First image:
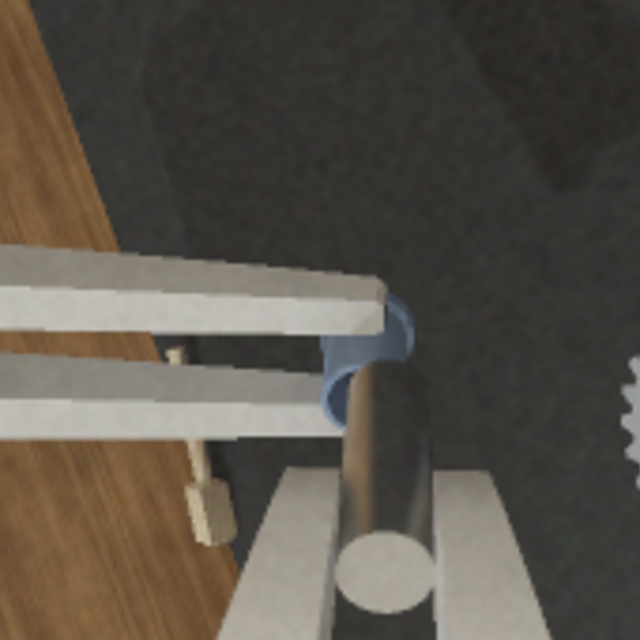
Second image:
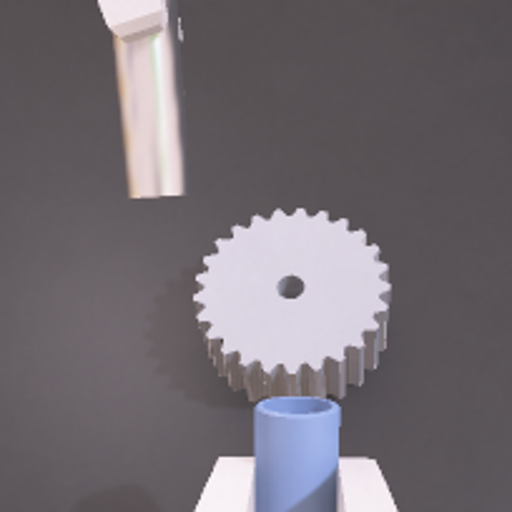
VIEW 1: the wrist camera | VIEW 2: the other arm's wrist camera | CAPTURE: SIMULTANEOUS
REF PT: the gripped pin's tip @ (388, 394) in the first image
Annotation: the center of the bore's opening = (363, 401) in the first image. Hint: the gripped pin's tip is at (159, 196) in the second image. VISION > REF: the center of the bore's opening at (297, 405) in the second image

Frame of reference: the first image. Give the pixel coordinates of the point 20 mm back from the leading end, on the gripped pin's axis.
(386, 466)

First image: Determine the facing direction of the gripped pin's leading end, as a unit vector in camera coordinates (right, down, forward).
[0.08, -0.50, 0.86]

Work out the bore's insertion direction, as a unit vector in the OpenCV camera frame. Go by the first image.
[0.08, -0.55, 0.83]

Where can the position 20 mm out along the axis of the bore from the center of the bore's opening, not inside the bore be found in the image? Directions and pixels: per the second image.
(298, 298)

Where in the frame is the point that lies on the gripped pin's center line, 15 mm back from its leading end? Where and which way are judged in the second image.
(152, 111)

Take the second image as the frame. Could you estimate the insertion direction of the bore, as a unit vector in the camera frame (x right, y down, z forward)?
[0.01, 0.97, 0.24]

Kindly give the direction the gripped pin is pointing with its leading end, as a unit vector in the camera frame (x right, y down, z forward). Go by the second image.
[0.06, 0.97, 0.23]

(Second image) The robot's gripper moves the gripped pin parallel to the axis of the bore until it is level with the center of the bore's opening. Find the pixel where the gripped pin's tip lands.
(164, 398)

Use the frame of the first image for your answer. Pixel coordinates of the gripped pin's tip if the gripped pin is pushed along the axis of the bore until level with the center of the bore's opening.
(390, 275)

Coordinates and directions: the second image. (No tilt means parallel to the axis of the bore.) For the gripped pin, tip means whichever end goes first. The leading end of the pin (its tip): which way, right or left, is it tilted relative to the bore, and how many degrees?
Right, 3°

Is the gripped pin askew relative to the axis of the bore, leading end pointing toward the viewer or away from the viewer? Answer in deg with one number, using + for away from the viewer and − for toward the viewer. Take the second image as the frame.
0

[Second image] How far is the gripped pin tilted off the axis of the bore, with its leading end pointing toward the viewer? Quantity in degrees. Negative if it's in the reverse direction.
0

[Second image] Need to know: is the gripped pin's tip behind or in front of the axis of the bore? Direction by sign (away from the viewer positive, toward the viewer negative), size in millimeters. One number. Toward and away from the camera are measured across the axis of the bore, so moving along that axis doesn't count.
6.6

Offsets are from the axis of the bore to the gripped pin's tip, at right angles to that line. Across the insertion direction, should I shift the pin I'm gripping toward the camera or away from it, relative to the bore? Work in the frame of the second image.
I should shift it toward the camera.

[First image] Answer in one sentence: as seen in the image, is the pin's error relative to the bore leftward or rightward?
Its error is rightward.

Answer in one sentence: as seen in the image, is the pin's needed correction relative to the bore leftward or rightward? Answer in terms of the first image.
Its needed correction is leftward.

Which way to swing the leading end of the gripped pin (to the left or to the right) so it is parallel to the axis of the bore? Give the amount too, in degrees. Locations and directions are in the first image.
0°
